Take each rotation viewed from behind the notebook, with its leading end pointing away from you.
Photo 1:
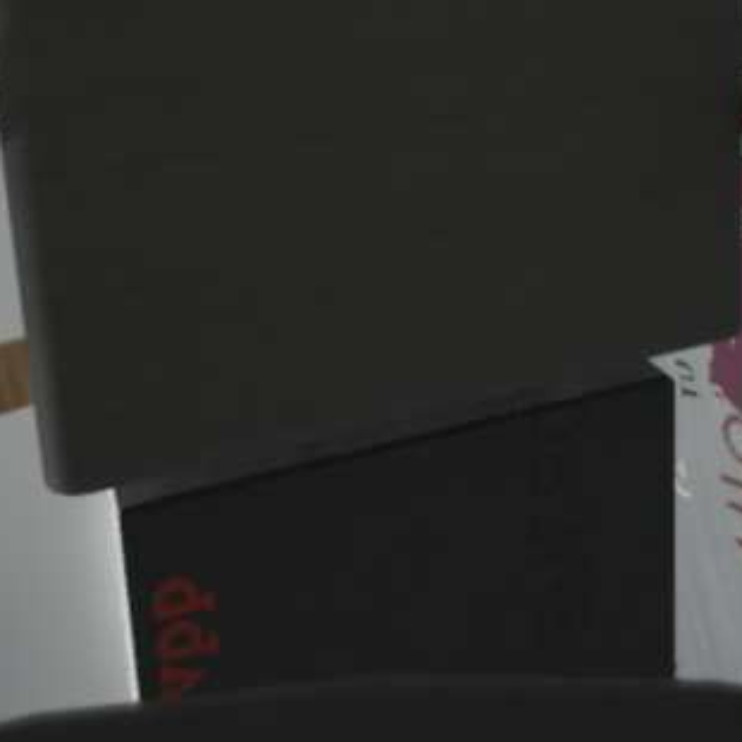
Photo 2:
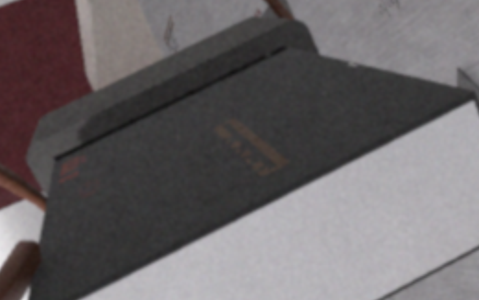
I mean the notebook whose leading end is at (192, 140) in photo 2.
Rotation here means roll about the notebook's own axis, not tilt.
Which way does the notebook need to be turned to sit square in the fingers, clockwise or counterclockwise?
Clockwise
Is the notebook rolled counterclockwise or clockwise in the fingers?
Counterclockwise
